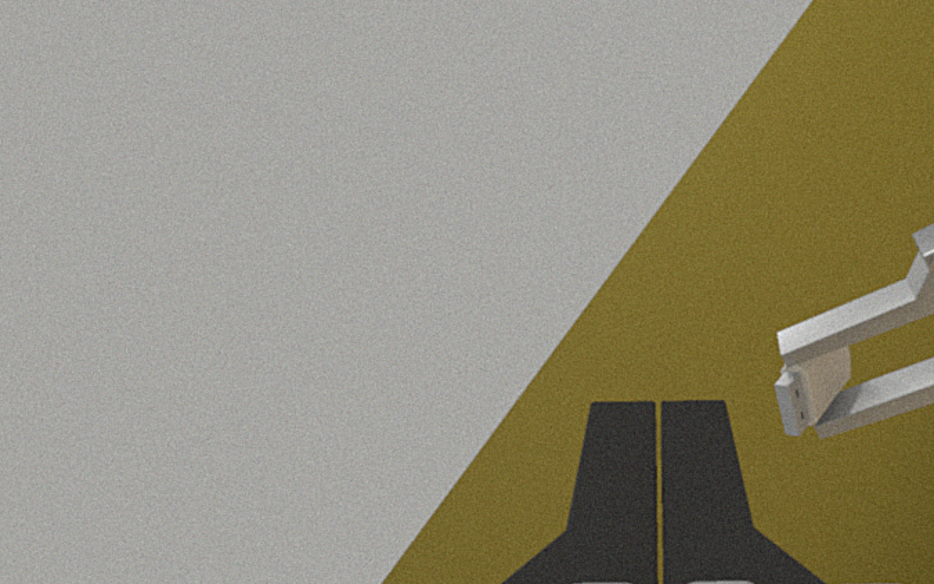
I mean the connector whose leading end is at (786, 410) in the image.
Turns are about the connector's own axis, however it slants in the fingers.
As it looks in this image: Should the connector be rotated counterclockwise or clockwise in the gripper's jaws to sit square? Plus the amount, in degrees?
9° counterclockwise
